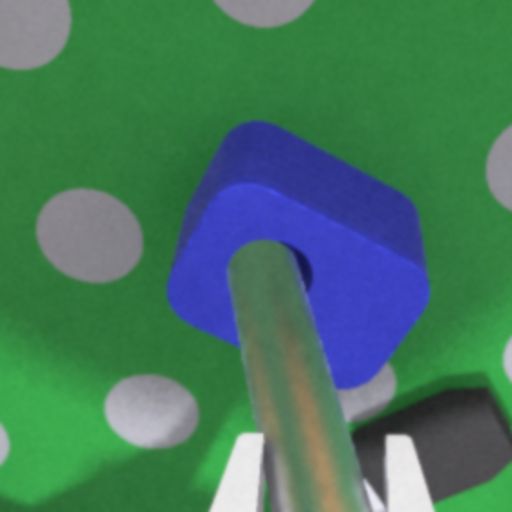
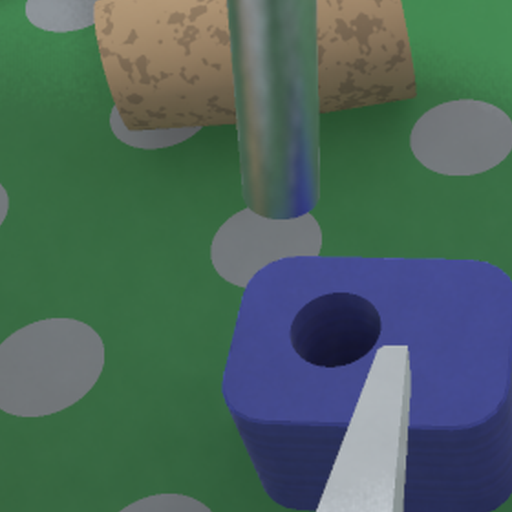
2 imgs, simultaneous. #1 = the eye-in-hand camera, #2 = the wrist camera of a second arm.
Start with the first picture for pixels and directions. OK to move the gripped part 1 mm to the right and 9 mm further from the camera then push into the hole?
No. Swing the gripped part's back end 10 degrees to the left, pivoting on its tip. Then make that move, and slide it straight in.
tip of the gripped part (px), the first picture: [262, 270]
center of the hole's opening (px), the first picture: [273, 275]
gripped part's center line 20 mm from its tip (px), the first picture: [286, 367]
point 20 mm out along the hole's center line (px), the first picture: [265, 363]
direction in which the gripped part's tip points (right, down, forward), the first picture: [-0.19, -0.58, 0.79]
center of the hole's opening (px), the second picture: [335, 329]
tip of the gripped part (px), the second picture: [281, 195]
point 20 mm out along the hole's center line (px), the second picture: [302, 212]
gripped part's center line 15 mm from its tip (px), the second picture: [276, 84]
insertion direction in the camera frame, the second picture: [0.05, 0.59, 0.81]
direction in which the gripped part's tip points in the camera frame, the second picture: [-0.10, 0.66, 0.75]
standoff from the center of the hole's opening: 14 mm
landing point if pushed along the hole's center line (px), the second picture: [305, 275]
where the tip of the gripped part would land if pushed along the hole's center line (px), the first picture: [268, 214]

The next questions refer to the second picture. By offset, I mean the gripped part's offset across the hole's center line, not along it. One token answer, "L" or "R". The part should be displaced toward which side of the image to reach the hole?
R

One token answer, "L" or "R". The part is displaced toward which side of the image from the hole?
L

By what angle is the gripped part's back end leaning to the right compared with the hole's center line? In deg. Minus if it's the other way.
10
